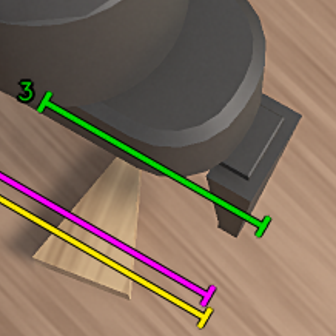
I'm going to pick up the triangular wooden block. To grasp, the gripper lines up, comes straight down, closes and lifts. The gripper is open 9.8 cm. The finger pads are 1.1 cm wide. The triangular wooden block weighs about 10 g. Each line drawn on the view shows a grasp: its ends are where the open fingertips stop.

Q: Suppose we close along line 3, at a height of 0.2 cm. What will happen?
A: It's held firmly, and lifts cleanly.
